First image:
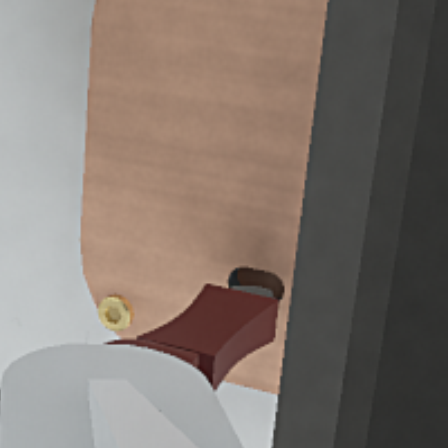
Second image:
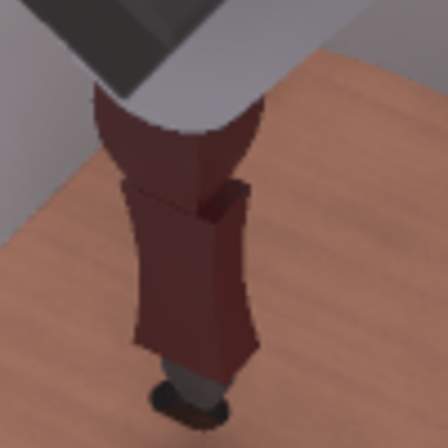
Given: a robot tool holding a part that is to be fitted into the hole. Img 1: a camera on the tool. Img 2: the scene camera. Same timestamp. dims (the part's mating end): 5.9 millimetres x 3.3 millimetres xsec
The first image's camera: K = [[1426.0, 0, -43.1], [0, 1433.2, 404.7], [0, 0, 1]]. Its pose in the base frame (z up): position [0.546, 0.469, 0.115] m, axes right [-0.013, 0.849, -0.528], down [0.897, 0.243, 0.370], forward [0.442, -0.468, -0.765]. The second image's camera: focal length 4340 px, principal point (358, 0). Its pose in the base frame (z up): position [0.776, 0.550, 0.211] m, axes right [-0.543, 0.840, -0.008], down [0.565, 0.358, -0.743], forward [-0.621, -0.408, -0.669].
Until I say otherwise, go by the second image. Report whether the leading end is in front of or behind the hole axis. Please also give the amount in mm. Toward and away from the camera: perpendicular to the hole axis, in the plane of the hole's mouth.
0.8 mm in front
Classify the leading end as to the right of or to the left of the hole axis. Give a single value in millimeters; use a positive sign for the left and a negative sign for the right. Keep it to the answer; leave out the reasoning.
-0.8
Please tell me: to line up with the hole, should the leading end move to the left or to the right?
left
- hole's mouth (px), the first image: (255, 286)
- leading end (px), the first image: (260, 294)
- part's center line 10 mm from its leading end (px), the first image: (223, 326)
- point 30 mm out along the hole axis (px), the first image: (135, 387)
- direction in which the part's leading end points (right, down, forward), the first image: [0.54, -0.38, 0.75]
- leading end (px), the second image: (200, 398)
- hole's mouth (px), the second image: (189, 404)
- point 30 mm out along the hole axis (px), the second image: (174, 106)
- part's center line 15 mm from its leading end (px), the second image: (190, 253)
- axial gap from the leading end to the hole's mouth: 1.5 mm
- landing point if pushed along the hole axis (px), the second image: (200, 412)
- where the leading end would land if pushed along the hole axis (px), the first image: (265, 290)
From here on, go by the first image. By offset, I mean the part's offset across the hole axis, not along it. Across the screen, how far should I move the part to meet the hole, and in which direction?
1.1 mm to the left
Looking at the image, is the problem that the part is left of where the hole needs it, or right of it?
It's right of it.
